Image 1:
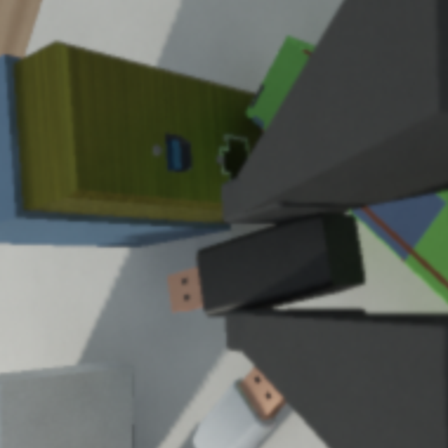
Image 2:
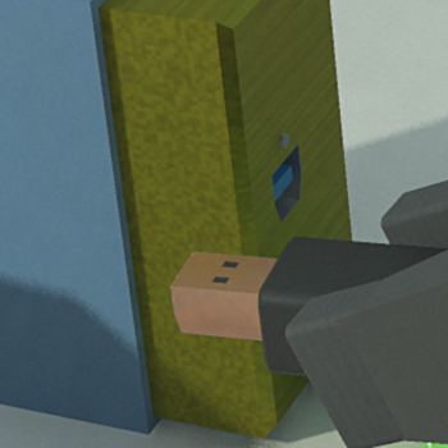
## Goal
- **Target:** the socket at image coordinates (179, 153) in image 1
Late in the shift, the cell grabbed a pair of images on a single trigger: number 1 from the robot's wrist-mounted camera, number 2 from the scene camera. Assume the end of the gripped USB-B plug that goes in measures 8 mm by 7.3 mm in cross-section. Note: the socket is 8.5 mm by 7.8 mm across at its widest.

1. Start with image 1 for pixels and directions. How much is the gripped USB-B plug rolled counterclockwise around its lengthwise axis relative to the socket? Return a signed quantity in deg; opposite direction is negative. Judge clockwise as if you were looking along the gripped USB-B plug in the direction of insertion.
-1

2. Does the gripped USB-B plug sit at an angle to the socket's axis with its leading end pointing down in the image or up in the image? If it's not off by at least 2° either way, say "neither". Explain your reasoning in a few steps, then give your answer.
Leading end at [181, 293]
30 mm back along its center line: [281, 266]
If it were straight, that would be at [284, 281]
The difference has a component of 16.2 px up in the image
At about 5.1 px/mm, that's 16.2 / 5.1 = 3.2 mm
Its rear end leans asin(3.2 / 30) = 6° that way, so its leading end points down in the image
Answer: Down

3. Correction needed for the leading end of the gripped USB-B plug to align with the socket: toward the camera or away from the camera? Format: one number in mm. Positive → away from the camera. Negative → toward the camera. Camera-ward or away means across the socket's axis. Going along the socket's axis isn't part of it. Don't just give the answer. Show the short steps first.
Image 1: leading end at [181, 293], socket at [179, 153]
Image 2: leading end at [184, 294], socket at [287, 185]
Let g be the gap along the axis, d the offset away from image 1's camera, and s the offset downward in image 1
s ≈ 30.6 mm
In image 1 it looks -8.7 mm out along the axis: 0.7 g + 0.71 d - 0.09 s = -8.7
In image 2 it looks 14.8 mm across the axis (down is positive): 0.72 d + 0.7 s = 14.8
Solving: g = 0.8 mm, d = -9.2 mm
Answer: 9.2

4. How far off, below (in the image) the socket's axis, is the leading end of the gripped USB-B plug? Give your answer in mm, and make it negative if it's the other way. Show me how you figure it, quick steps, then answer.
Leading end at [181, 293], socket at [179, 153]
Gap along the axis ≈ 0.6 mm
Pushed straight in, it lands at [179, 294]
Its miss has a component of 137.5 px down in the image
Scale that way ≈ 4.49 px/mm
Offset = 137.5 / 4.49 = 30.6 mm
Answer: 30.6
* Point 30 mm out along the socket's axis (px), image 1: [280, 123]
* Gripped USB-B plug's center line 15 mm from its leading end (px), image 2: [303, 305]
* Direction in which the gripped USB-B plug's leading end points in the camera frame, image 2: [-0.91, -0.04, 0.40]
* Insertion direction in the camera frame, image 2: [-0.87, -0.10, 0.48]
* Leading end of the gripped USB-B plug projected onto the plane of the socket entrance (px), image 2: [179, 293]

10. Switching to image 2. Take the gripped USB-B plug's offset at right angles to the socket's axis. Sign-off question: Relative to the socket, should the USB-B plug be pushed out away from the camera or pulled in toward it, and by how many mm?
Out away from the camera, 27.9 mm

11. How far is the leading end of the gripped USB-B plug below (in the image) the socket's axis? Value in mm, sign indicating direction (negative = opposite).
15.5

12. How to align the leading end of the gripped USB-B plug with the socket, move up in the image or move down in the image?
Up

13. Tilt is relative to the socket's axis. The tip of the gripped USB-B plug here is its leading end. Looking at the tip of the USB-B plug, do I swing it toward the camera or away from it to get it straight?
Away

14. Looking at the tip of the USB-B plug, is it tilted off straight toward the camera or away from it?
Toward
